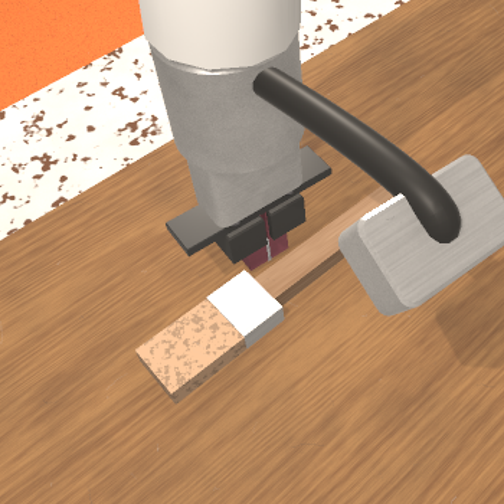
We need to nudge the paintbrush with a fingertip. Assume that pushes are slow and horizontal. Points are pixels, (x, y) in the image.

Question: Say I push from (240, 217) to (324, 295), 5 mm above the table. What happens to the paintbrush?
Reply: It slides, and turns clockwise by about 15° (seen from above).
